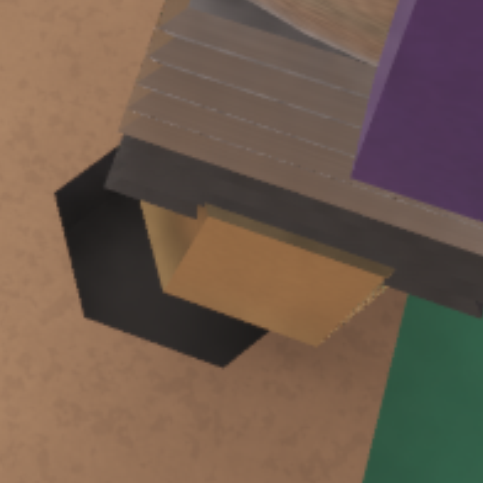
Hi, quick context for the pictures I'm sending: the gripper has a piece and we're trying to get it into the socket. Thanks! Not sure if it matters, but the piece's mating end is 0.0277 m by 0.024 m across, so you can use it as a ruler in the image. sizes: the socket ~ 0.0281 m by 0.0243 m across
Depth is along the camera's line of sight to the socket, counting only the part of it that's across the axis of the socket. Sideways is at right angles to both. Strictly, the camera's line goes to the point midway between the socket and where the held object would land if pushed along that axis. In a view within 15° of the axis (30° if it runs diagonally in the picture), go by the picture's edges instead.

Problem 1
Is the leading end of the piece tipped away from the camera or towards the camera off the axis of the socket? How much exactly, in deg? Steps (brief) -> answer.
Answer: Leading end at [269, 210]
20 mm back along its center line: [337, 113]
If it were straight, that would be at [337, 103]
The difference has a component of 8.9 px towards the camera
At about 10.41 px/mm, that's 8.9 / 10.41 = 0.9 mm
Its top leans asin(0.9 / 20) = 3° that way, so its leading end points away from the camera
So: Away, 3 degrees

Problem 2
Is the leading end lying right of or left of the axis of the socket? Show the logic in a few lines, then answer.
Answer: Leading end at [269, 210], socket at [186, 238]
Gap along the axis ≈ 12.2 mm
Pushed straight in, it lands at [236, 262]
Its miss has a component of 55.5 px right
Scale that way ≈ 10.31 px/mm
Offset = 55.5 / 10.31 = 5.4 mm
So: Right
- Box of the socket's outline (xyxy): [57, 125, 319, 362]
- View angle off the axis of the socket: 28 degrees
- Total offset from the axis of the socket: 5.4 mm
